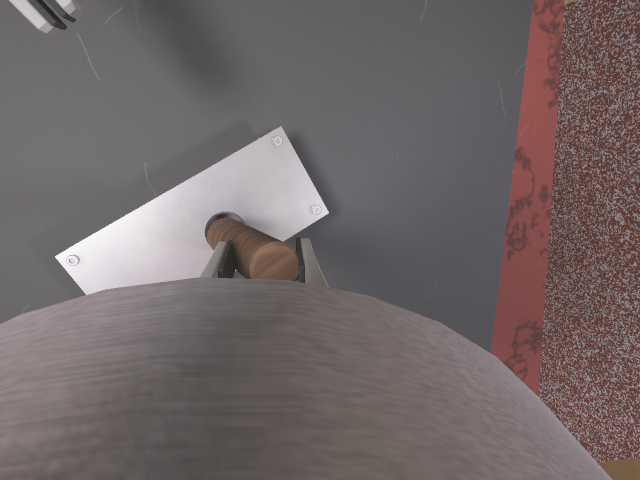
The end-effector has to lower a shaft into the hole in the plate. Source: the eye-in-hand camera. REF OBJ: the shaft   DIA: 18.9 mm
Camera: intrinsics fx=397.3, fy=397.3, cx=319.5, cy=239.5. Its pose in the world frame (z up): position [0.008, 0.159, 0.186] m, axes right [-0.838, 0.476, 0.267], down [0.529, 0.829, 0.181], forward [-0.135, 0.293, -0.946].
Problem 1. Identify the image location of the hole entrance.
(226, 232)

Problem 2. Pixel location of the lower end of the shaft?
(225, 235)

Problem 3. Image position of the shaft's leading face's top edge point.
(225, 219)

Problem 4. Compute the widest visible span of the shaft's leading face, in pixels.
33 px

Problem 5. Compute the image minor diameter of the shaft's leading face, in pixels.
31 px

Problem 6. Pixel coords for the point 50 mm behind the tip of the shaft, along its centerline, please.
(255, 254)

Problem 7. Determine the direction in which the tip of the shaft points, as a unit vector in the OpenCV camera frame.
[-0.44, -0.16, 0.88]

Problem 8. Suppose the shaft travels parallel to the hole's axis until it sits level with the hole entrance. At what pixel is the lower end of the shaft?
(225, 234)

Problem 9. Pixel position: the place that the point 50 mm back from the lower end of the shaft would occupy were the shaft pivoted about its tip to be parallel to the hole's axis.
(231, 257)

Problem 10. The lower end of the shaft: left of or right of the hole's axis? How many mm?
left, 1 mm

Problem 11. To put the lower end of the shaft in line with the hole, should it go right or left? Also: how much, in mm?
right, 1 mm

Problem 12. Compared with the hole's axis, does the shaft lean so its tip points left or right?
left

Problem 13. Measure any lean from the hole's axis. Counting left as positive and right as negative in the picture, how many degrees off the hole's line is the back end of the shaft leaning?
-11°

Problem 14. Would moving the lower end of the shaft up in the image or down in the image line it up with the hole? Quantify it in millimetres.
up, 1 mm

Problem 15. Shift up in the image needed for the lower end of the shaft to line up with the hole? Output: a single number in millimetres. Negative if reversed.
1

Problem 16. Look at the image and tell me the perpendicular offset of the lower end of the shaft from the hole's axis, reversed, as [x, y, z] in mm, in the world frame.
[-1.1, -0.9, 0.0]

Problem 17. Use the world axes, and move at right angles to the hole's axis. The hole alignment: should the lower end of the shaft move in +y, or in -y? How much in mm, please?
-y, 1 mm

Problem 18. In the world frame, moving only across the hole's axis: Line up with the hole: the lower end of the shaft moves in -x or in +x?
-x

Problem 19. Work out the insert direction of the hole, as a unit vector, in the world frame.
[0.00, 0.00, -1.00]
